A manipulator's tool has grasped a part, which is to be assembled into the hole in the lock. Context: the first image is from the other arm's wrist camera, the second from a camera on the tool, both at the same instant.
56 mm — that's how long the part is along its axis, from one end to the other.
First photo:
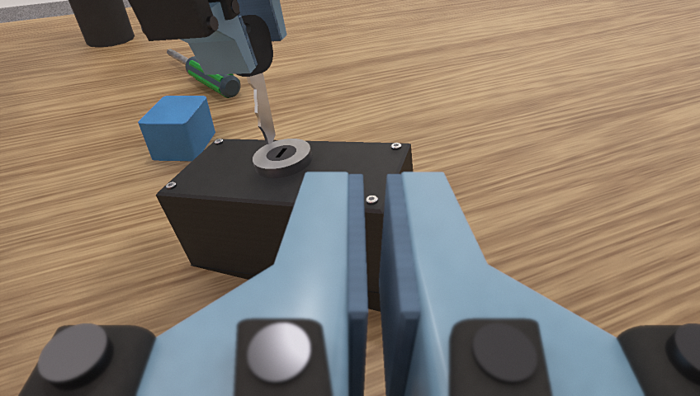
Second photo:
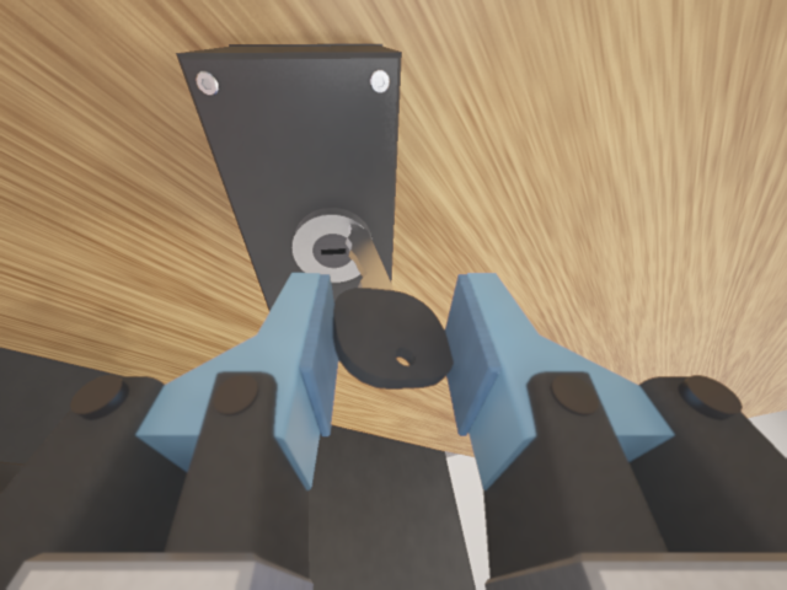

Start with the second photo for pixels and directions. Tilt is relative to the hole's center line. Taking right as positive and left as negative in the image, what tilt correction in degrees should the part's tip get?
8.2°
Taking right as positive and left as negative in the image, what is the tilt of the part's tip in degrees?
-8.2°
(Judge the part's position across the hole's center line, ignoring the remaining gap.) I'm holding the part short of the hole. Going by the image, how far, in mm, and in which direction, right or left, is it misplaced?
6.3 mm, right
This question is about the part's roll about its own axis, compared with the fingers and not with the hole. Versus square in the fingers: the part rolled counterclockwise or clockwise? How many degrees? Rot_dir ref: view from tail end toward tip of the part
Clockwise, 18.3°
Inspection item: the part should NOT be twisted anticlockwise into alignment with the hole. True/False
False
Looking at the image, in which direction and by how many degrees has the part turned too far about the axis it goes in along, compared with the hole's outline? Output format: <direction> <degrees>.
clockwise 18.4
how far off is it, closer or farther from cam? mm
closer, 10.0 mm
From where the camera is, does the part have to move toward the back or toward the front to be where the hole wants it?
back
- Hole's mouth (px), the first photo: [281, 152]
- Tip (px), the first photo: [269, 143]
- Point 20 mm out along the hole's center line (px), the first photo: [270, 112]
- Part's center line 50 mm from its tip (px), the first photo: [245, 31]
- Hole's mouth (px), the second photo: [333, 251]
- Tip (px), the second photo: [352, 226]
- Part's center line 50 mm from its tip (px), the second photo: [400, 355]
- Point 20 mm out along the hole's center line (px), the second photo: [332, 291]
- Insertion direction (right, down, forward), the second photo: [-0.10, -0.66, 0.74]
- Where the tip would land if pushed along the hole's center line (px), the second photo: [352, 225]
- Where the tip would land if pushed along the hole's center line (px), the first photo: [269, 144]
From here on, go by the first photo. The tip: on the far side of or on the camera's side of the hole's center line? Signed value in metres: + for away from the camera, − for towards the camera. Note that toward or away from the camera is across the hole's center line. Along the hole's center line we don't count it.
0.0111
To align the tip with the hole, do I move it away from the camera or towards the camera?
Towards
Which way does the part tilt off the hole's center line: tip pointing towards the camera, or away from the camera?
Towards
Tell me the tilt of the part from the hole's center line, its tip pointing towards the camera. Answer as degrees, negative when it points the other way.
7.0
